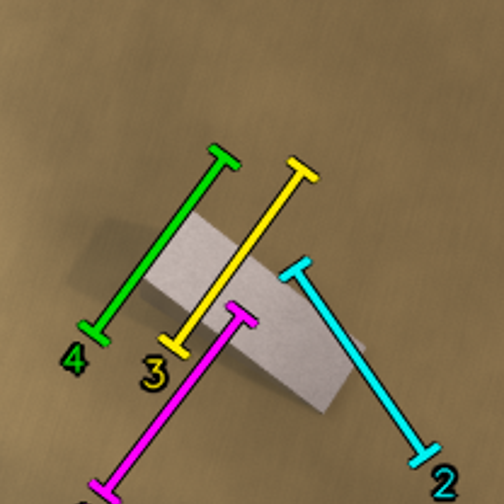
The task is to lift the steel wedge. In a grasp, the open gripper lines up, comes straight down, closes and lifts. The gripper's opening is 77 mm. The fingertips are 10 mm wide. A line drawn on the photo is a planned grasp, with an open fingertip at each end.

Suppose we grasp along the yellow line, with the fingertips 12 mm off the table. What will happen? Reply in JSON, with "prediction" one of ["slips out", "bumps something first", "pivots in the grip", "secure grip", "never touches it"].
{"prediction": "secure grip"}
